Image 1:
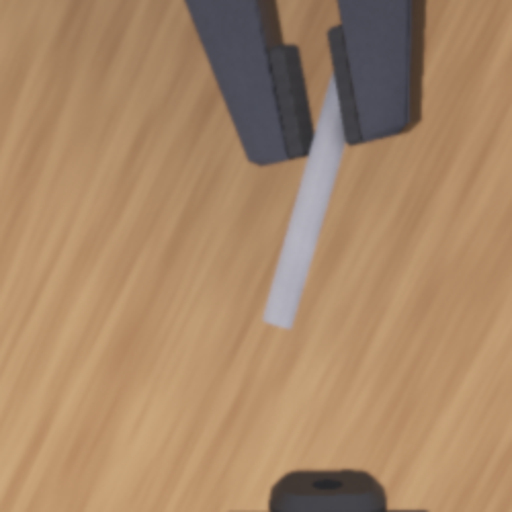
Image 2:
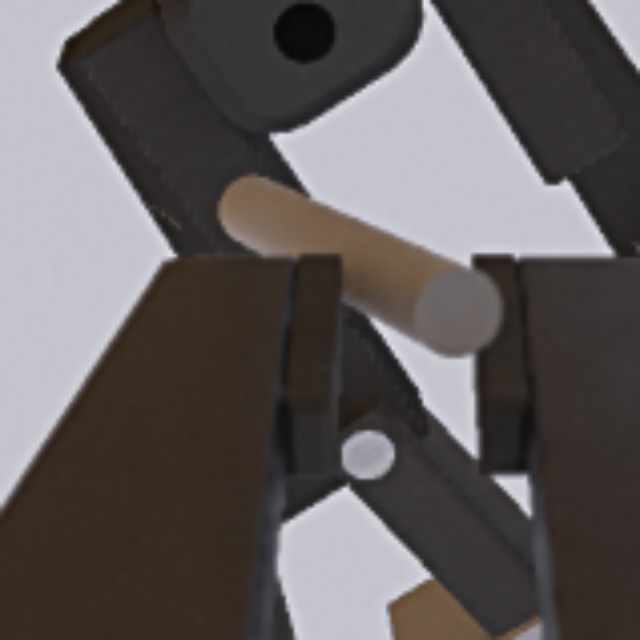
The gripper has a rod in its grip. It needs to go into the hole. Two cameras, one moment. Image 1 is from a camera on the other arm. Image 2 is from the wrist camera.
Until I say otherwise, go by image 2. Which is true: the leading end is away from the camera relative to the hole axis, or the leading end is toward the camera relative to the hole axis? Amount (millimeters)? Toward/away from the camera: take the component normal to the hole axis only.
3.1 mm away
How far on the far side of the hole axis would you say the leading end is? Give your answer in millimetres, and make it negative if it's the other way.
3.1
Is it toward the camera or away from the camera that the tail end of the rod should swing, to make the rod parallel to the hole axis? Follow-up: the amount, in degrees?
10 degrees away
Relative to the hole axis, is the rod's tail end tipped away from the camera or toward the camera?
toward
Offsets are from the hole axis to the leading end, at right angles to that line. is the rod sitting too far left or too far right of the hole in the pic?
too far left
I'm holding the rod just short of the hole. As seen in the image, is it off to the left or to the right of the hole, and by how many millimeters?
To the left, 6.4 mm
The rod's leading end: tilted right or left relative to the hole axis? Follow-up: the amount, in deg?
15 degrees left
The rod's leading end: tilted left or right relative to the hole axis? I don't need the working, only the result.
left
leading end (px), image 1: (276, 324)
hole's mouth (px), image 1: (327, 484)
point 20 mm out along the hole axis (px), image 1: (326, 354)
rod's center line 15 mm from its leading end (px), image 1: (307, 219)
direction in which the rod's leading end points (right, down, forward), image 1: [-0.28, 0.93, 0.25]
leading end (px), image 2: (252, 209)
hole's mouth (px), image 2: (305, 32)
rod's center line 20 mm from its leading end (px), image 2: (356, 261)
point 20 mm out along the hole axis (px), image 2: (331, 118)
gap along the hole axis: 24.7 mm
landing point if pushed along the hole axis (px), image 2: (232, 90)
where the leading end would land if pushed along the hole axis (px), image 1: (281, 486)
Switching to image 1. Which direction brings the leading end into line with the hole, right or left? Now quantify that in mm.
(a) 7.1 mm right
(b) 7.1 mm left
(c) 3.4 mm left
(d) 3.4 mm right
a
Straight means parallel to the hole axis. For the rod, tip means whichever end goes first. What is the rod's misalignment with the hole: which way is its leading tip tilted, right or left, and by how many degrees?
Left, 18 degrees
